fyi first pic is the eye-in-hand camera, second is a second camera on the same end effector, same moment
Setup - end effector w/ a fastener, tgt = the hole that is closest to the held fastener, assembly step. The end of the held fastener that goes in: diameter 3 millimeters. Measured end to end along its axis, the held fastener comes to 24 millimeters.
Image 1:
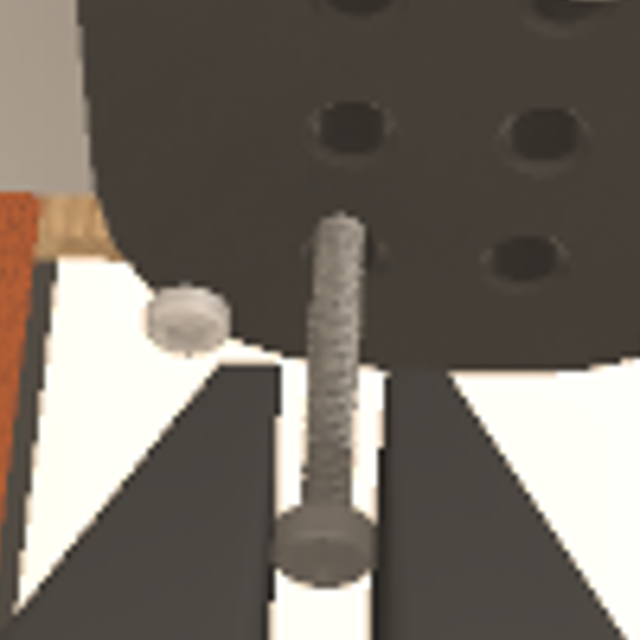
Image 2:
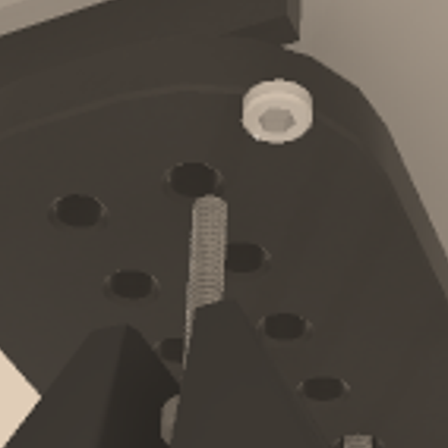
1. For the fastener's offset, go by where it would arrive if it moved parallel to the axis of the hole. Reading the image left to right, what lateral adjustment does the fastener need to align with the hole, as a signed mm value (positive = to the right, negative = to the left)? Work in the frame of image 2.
-2 mm

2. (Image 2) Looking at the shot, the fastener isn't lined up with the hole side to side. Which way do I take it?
Left

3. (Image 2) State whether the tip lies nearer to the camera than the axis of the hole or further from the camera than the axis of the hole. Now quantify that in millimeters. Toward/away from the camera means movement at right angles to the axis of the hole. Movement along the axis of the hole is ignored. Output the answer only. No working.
Further, 2 mm

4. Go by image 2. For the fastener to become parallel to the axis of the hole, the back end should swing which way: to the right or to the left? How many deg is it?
0.0 deg
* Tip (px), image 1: (340,230)
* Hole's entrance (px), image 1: (345,259)
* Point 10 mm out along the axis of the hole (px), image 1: (338,389)
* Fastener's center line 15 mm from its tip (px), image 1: (329,432)
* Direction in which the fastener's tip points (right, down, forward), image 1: [0.09, -0.84, 0.53]
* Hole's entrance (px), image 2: (193,185)
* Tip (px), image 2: (210,206)
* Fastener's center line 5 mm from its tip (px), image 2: (207,250)
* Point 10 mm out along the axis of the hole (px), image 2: (186,276)
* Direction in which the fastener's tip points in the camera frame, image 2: [0.09, -0.84, 0.54]
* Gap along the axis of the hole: 0 mm
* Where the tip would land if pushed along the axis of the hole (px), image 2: (210,205)
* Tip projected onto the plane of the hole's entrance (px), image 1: (340,228)
